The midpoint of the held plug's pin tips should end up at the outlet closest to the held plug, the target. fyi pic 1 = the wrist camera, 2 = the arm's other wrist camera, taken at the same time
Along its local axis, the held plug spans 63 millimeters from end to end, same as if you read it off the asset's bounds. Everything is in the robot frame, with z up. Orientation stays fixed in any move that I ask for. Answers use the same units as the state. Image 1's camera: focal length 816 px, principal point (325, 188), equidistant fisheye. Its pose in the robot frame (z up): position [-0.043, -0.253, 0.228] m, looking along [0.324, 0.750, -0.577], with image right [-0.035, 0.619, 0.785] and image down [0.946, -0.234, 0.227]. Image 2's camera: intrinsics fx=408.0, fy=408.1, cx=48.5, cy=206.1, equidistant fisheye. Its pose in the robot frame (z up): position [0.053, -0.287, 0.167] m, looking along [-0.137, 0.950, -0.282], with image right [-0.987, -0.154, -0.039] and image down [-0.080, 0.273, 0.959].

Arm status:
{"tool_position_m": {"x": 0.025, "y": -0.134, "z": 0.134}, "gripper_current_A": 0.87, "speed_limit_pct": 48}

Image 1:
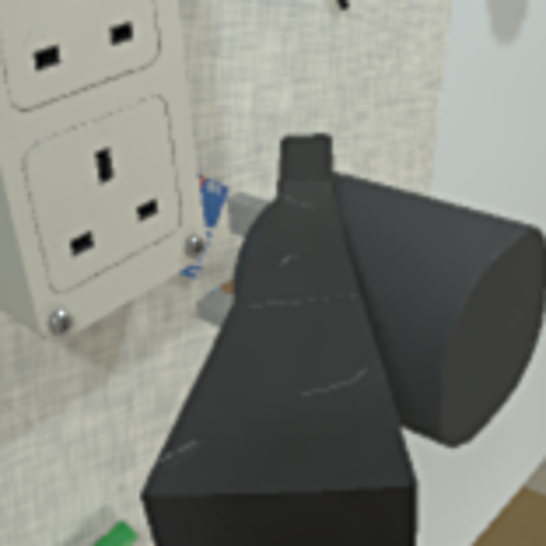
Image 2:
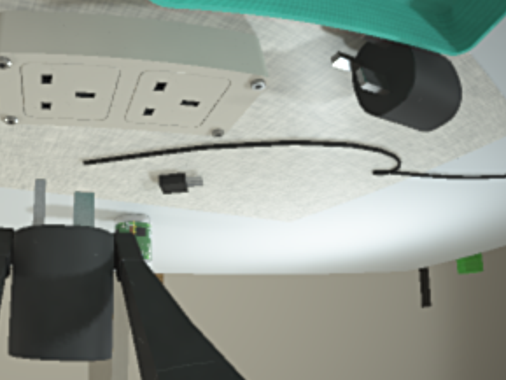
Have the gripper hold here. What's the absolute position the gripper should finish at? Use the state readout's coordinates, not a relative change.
{"x": 0.025, "y": -0.134, "z": 0.134}
